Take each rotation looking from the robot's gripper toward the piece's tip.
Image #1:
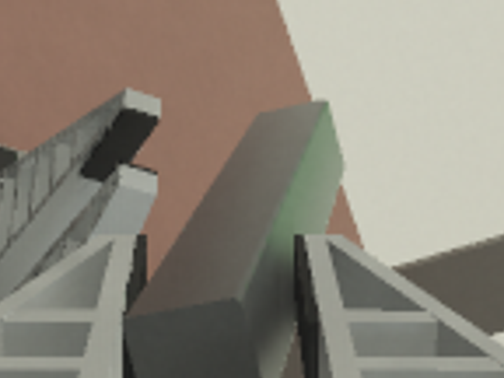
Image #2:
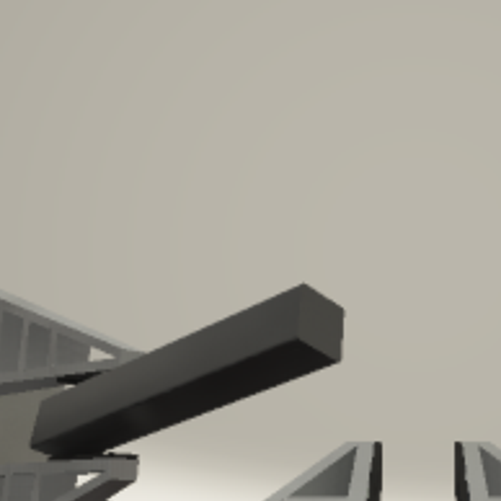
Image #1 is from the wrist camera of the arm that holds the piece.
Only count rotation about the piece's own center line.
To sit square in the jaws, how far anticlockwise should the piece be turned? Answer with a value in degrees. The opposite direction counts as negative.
-15
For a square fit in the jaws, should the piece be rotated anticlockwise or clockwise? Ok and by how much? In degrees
15 deg clockwise
